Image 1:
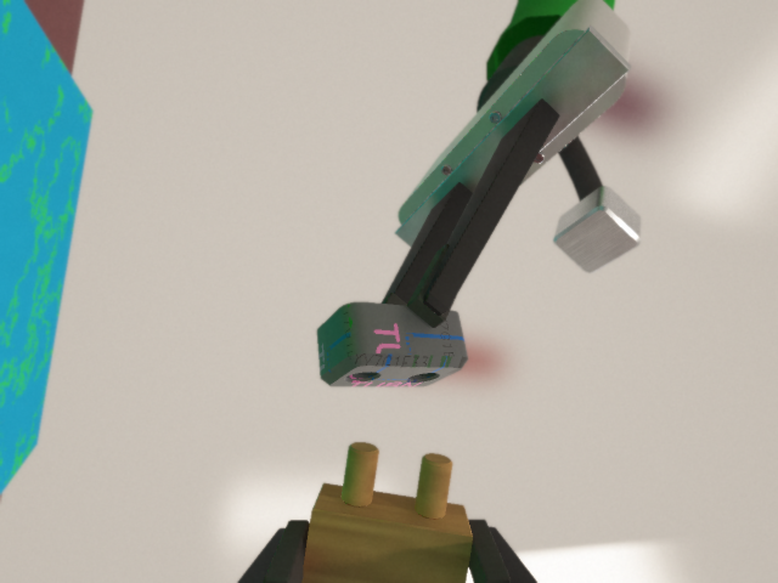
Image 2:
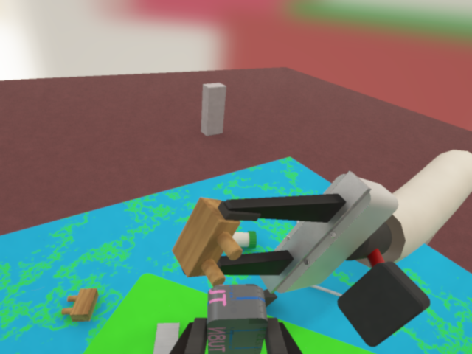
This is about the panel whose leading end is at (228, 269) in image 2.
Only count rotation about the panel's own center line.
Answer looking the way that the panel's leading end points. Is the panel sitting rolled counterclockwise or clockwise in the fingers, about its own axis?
counterclockwise

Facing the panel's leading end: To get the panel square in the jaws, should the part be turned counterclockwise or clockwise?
counterclockwise
